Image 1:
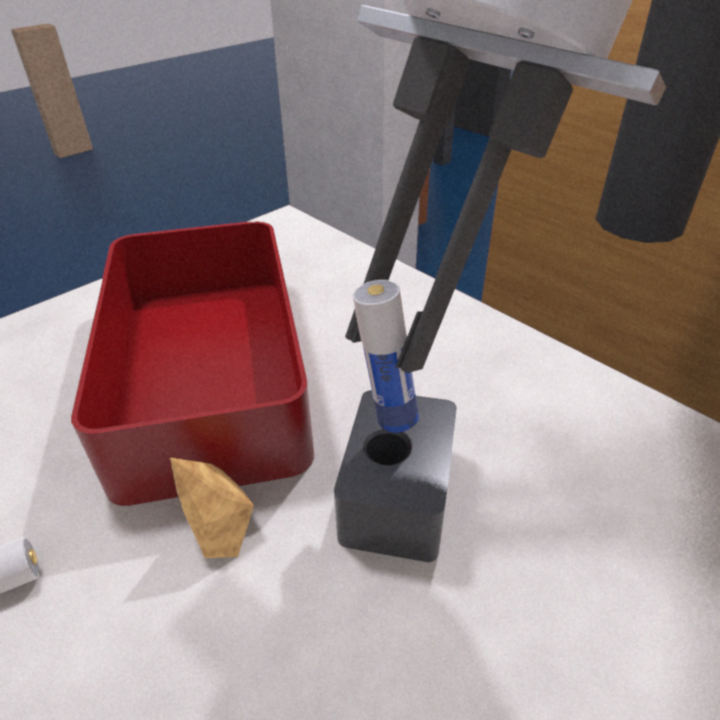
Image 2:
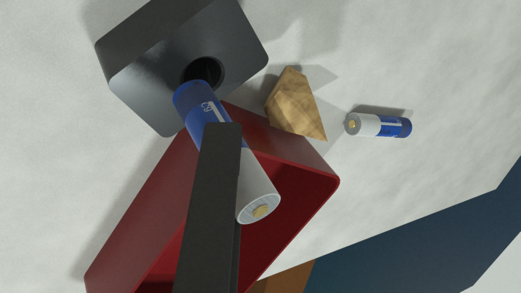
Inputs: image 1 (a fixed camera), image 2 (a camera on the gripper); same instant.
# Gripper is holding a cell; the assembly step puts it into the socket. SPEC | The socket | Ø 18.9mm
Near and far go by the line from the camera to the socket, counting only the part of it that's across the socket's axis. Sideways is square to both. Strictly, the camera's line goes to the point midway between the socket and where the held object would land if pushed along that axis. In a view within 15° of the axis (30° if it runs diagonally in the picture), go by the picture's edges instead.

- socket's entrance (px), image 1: [387, 446]
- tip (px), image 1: [398, 418]
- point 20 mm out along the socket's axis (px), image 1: [388, 414]
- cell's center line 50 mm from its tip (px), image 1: [381, 324]
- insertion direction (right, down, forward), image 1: [0.01, 0.77, 0.64]
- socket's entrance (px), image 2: [203, 76]
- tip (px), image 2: [191, 94]
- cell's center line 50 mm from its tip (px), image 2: [241, 178]
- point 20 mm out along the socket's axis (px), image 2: [219, 99]
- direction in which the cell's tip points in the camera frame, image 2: [-0.48, -0.72, 0.51]
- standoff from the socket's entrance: 9.2 mm
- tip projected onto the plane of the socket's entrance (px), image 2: [184, 84]
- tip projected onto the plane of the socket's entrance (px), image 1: [397, 432]
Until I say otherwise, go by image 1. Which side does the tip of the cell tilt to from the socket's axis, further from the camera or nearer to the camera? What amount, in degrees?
nearer, 4 degrees
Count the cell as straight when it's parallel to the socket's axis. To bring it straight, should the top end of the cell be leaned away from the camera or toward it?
Lean it 4 degrees toward the camera.
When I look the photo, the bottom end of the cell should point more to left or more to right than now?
left
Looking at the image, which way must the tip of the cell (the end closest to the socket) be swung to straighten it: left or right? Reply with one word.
left
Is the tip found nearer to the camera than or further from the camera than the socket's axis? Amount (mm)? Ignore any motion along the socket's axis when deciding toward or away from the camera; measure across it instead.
further, 8.5 mm
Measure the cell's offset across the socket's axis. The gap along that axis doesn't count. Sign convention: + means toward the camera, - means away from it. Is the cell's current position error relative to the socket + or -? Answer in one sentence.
The error is -.
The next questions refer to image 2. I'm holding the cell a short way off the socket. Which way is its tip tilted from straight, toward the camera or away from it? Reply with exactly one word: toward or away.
toward
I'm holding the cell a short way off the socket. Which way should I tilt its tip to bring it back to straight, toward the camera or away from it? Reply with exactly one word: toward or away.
away
